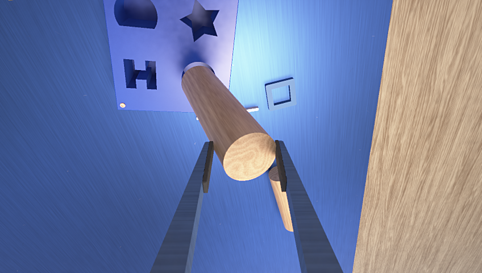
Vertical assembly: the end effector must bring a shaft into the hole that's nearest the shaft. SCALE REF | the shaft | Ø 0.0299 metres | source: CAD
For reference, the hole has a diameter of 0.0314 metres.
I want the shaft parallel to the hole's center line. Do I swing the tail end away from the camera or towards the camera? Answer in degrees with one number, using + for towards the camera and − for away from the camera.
0
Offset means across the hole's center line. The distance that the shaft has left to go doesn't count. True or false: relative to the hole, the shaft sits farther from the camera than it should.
False
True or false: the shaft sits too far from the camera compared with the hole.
False
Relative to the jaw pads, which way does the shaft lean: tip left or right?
Left
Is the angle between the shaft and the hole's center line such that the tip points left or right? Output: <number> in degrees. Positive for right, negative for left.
-13
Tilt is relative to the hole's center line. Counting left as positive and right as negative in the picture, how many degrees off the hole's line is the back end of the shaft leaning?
-13°
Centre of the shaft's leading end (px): [199, 83]
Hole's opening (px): [198, 78]
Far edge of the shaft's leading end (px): [200, 99]
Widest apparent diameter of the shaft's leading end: 35 px
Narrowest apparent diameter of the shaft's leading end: 33 px
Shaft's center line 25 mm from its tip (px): [206, 94]
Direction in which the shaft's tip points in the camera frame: [-0.36, -0.50, 0.78]
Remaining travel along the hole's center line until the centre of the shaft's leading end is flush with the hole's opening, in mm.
Hard to tell at this size: probably 11 to 37 mm. A closer look would settle it.
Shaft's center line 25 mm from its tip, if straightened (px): [199, 95]
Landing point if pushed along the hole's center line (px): [198, 74]
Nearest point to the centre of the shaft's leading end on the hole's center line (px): [199, 87]
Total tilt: 13 degrees
